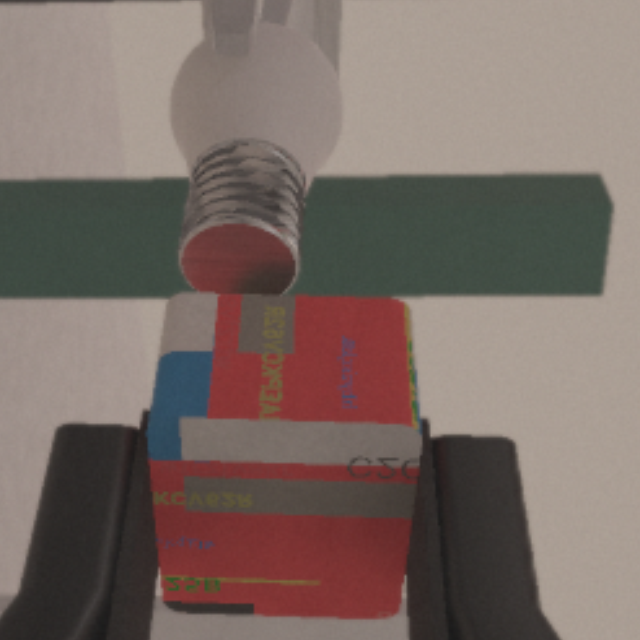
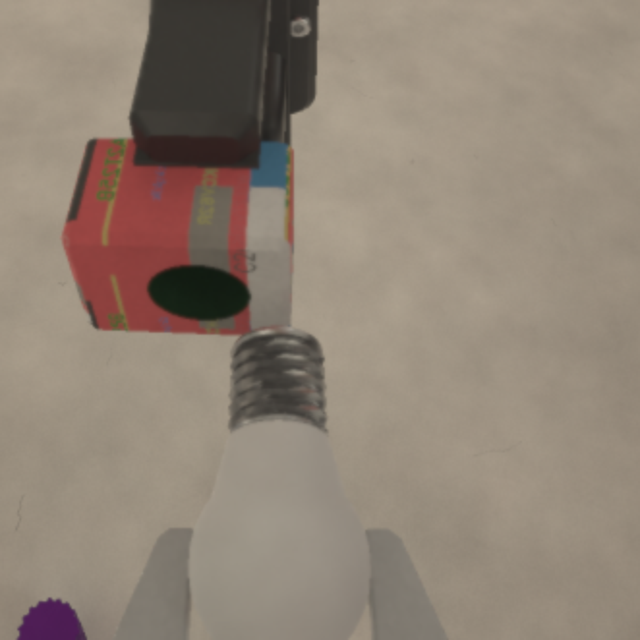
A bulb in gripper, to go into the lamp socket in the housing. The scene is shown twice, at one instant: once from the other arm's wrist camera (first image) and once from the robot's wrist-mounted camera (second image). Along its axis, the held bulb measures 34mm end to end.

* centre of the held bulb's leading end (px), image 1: (238, 265)
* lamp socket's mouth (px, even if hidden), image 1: (287, 375)
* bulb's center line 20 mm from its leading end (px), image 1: (253, 135)
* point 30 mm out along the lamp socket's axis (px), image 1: (294, 187)
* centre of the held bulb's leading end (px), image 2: (277, 348)
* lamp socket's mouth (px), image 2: (199, 293)
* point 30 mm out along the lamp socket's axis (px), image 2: (167, 554)
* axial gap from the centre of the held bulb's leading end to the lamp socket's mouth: 4 mm
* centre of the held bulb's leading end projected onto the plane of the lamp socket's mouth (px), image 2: (278, 317)
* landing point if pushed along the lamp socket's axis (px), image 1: (235, 298)

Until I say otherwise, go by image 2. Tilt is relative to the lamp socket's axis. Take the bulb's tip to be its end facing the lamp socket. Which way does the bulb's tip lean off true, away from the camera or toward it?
Away

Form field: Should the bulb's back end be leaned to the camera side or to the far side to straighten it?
The back end should be leaned 2° to the far side.

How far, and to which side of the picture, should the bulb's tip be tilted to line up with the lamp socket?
3° to the right

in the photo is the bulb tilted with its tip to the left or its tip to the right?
left

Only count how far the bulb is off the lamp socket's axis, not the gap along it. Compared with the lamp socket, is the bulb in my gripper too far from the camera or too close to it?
It's too far from the camera.

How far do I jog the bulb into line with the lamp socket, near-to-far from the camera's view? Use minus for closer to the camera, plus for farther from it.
-4 mm

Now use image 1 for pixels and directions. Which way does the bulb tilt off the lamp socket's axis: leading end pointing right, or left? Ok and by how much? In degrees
1 degree left
